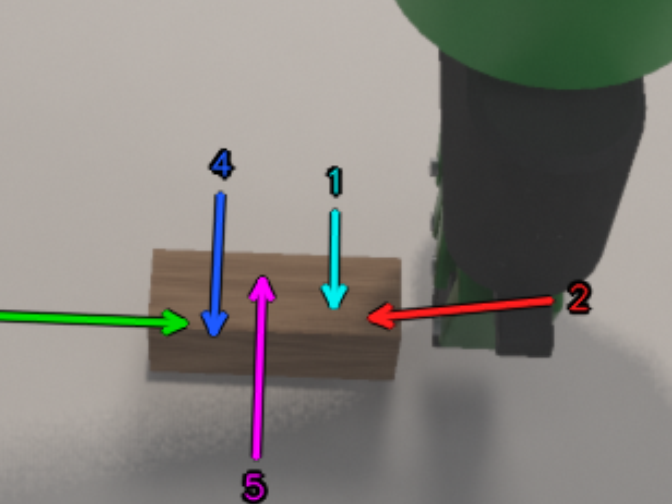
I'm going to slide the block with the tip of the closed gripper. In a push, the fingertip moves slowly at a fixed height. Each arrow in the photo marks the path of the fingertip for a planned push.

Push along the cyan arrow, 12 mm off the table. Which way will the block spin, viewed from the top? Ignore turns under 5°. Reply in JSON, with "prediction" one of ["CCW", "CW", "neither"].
{"prediction": "CW"}
